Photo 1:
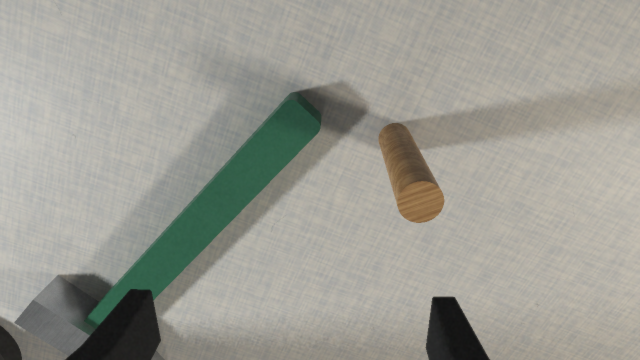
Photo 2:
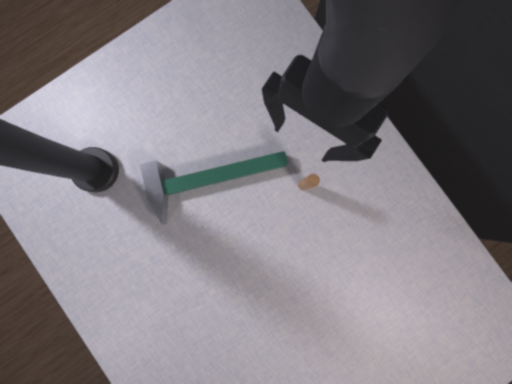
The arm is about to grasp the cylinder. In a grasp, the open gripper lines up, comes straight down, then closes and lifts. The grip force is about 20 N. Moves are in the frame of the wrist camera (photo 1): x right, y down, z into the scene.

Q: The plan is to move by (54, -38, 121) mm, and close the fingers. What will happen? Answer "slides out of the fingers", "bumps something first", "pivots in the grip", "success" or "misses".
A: success
